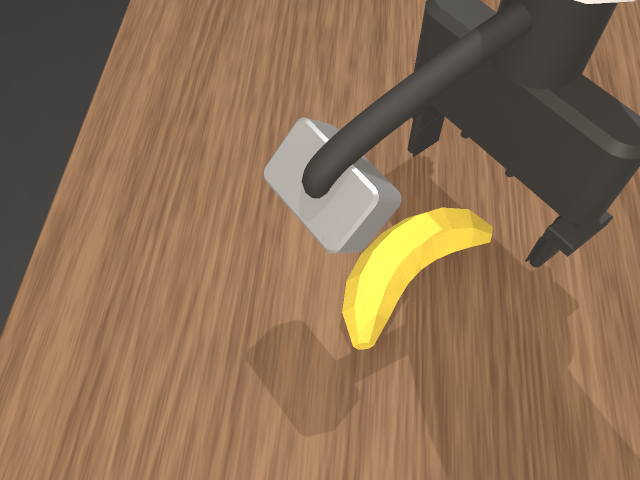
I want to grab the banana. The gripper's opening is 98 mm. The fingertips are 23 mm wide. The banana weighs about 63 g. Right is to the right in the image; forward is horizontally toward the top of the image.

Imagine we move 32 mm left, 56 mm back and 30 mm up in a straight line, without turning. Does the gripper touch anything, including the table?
No.
